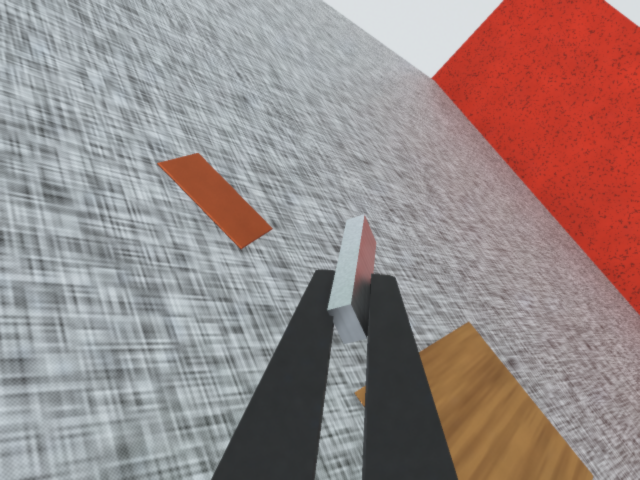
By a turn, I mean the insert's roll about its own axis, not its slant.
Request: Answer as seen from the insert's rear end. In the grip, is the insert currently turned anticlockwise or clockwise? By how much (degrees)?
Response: anticlockwise, 25 degrees

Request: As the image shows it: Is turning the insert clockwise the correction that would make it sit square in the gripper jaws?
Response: yes
